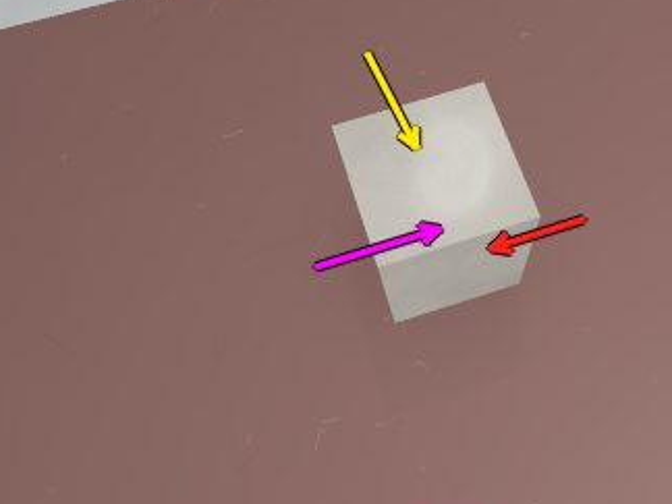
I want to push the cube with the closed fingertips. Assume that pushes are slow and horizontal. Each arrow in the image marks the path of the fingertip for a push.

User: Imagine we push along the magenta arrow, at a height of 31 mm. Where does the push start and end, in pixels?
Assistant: From (317, 266) to (439, 229)

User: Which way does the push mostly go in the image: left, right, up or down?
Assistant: right

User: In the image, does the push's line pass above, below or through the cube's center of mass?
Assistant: Below it

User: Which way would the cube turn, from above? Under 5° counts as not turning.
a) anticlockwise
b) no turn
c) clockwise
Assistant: a
